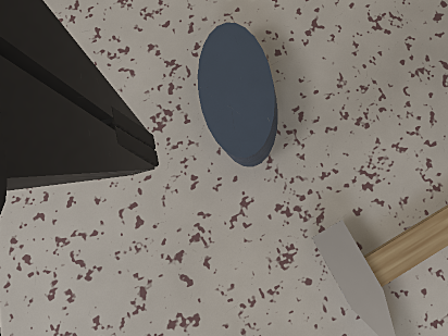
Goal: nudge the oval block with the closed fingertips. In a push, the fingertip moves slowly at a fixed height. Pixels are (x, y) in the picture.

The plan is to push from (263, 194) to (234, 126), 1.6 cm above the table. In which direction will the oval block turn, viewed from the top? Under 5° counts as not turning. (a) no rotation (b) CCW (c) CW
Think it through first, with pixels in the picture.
In the picture, it goes mostly up.
The center of mass is at (239, 96).
The push's line passes left of the center of mass.
Pushing up, left of the center of mass, turns it clockwise.
Answer: c
